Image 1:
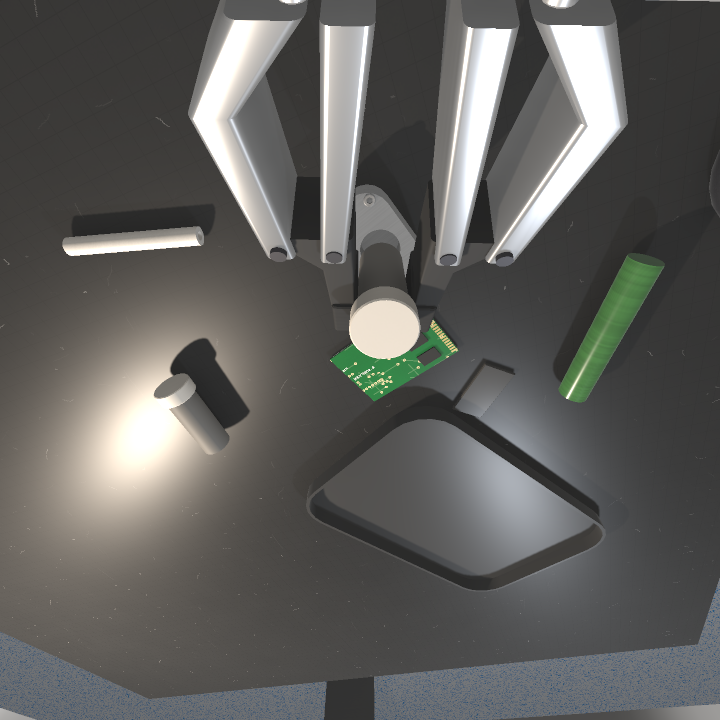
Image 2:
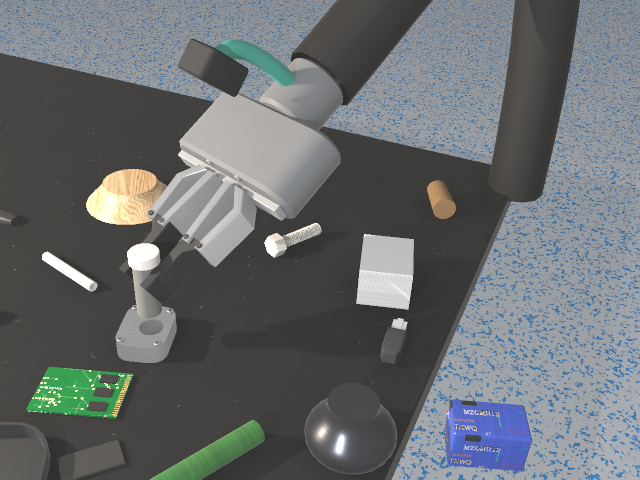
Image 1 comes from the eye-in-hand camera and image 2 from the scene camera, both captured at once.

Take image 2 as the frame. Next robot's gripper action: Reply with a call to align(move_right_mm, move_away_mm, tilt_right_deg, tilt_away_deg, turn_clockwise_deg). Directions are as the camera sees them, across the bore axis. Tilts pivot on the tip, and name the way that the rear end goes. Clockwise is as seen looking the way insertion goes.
align(0.0, 0.0, 0, 0, 0)
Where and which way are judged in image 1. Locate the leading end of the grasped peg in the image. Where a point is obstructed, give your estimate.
(380, 263)
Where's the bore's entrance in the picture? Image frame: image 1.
(380, 249)
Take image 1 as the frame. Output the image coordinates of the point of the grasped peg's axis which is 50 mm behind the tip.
(384, 321)
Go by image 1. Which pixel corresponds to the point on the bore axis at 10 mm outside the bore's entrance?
(380, 257)
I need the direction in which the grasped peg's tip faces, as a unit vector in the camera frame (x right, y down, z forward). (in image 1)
[0.02, -0.59, 0.81]
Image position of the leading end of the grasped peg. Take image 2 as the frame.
(149, 310)
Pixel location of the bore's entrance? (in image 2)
(151, 327)
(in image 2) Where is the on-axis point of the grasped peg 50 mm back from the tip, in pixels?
(144, 258)
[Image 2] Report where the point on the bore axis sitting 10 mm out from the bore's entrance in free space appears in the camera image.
(150, 317)
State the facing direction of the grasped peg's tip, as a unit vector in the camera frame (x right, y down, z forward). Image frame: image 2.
[-0.04, 0.83, 0.55]
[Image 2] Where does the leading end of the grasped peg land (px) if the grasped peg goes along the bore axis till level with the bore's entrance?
(151, 327)
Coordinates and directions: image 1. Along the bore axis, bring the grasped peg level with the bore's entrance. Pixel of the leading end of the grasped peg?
(380, 249)
